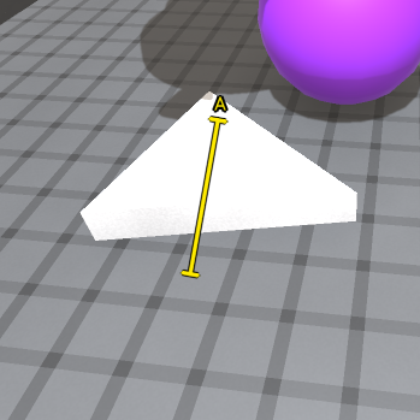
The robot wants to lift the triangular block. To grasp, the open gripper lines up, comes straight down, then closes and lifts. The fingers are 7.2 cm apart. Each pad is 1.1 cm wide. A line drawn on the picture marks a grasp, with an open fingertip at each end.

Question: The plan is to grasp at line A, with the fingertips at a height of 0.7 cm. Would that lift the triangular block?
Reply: No
